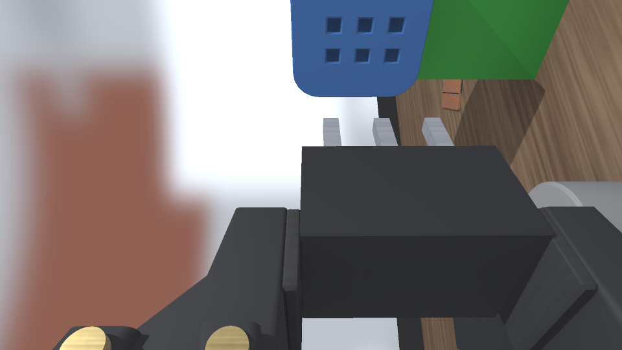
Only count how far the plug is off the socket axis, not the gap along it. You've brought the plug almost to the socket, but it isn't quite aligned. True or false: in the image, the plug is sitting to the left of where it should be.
True
